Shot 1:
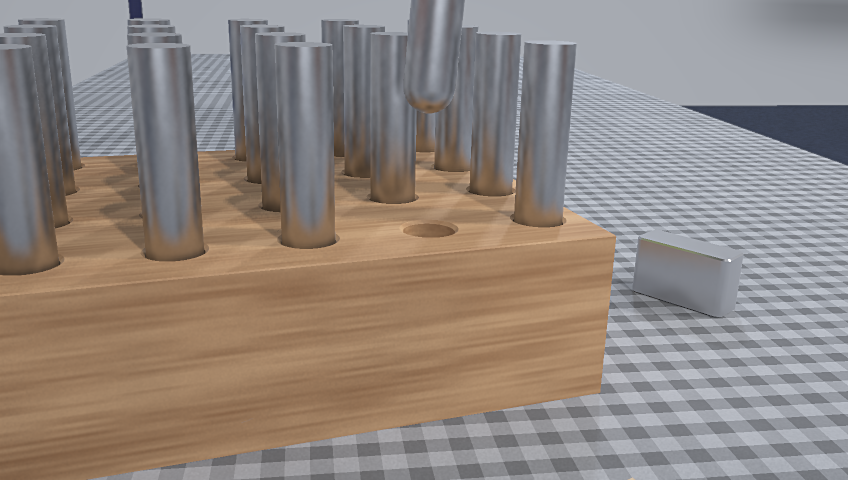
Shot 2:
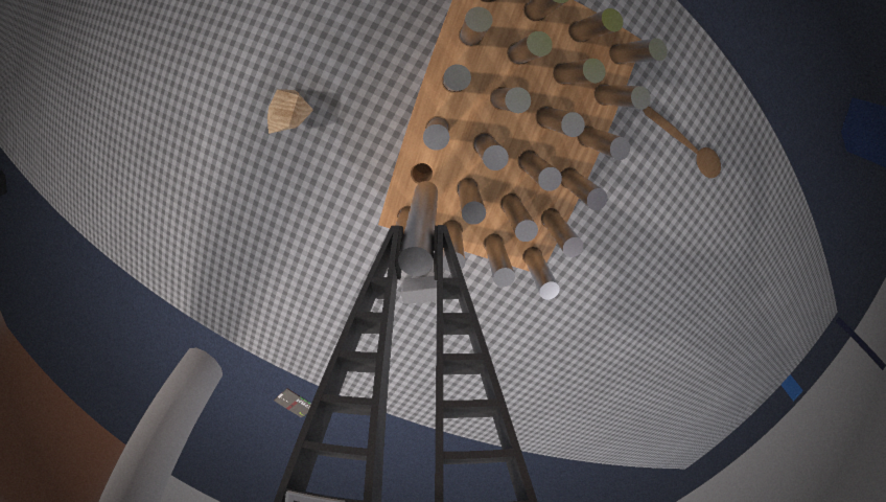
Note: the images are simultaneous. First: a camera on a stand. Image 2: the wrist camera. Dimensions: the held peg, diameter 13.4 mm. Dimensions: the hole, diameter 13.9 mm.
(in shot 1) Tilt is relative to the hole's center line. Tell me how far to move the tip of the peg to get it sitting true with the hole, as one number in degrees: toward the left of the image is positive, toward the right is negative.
-4.4°
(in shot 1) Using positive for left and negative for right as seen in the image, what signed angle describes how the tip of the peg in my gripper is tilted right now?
4.4°
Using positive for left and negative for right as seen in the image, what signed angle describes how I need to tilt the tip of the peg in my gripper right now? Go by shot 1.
-4.4°
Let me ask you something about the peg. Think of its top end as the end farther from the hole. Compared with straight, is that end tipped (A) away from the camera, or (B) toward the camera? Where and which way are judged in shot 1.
A
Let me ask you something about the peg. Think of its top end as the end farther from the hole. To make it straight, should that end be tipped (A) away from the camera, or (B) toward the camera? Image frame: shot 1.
B
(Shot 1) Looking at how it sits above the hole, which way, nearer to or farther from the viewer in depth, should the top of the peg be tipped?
Toward the viewer
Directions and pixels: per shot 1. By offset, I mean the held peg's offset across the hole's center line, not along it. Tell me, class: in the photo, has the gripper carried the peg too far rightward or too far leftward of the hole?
It has carried it too far leftward.
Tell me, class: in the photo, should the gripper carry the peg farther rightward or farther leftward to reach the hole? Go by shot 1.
It should carry it farther rightward.
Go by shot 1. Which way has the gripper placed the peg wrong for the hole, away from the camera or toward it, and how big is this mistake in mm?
Away from the camera, 5 mm.
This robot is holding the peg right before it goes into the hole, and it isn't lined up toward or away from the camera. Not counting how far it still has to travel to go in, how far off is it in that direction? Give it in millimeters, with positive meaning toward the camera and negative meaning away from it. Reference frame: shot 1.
-5 mm
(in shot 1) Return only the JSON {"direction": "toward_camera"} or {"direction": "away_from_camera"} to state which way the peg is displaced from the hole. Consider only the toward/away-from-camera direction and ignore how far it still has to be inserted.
{"direction": "away_from_camera"}
